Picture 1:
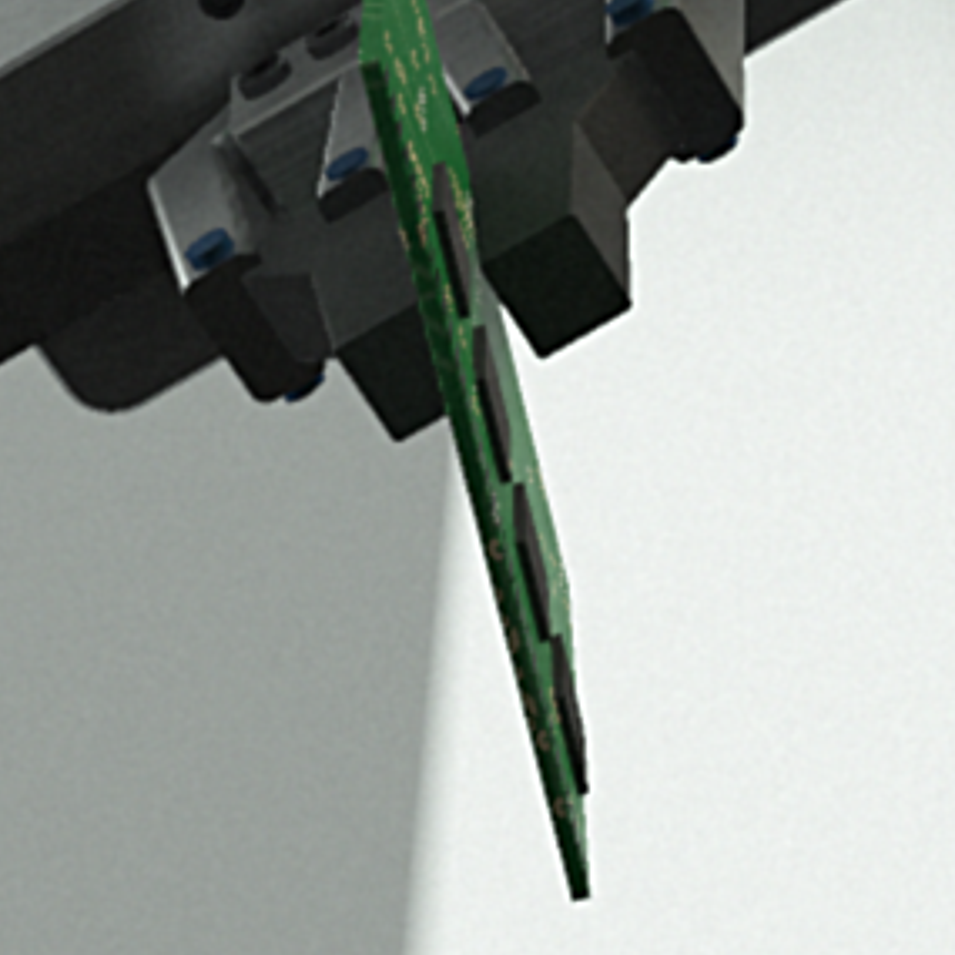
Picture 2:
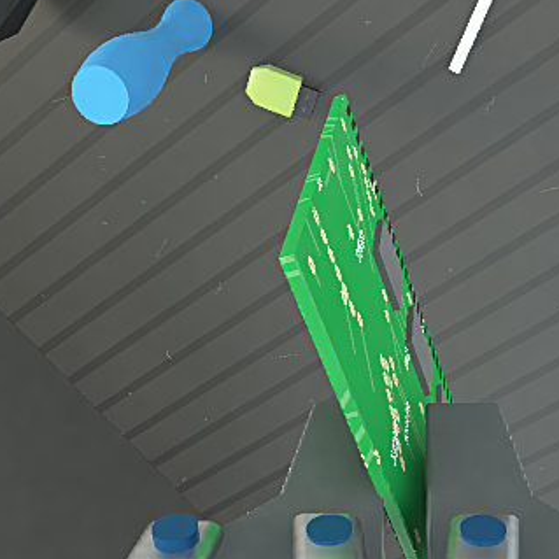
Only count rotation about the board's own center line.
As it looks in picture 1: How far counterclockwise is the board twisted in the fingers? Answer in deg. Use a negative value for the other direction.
-18
